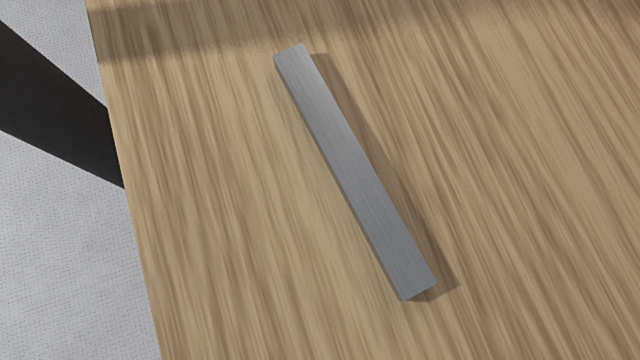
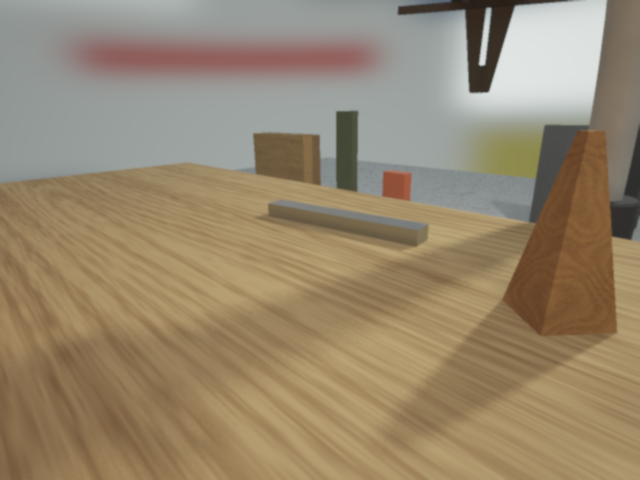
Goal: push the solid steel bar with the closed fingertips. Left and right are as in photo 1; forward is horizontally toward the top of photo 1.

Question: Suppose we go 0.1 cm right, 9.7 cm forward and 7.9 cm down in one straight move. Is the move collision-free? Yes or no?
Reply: No
